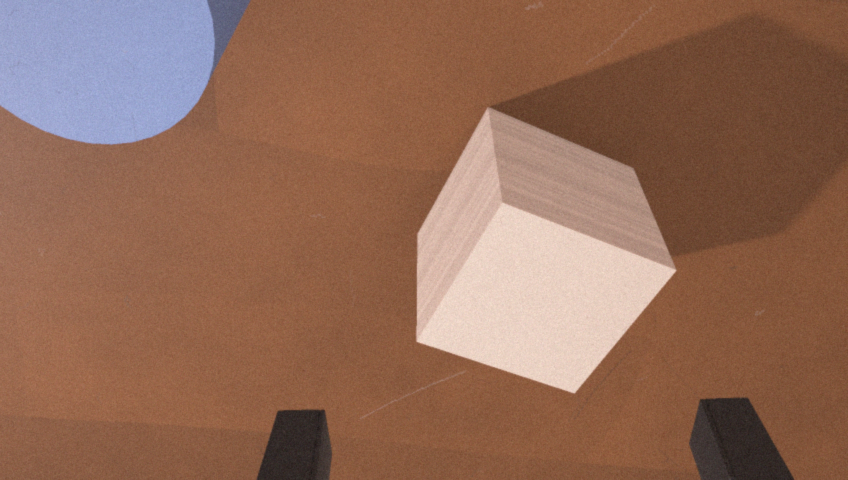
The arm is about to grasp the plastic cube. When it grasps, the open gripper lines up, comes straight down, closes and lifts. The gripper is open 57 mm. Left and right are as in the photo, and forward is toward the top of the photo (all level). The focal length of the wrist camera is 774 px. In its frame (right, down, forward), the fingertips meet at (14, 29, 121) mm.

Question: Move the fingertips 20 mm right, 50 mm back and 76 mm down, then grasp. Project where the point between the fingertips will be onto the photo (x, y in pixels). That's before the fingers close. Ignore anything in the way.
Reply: (544, 330)

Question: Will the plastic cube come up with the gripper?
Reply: No.

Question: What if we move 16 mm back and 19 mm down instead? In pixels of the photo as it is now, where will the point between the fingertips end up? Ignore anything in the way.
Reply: (495, 403)

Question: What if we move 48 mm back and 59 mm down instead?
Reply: (476, 368)

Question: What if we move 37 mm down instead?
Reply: (493, 277)

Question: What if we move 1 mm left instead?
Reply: (503, 426)
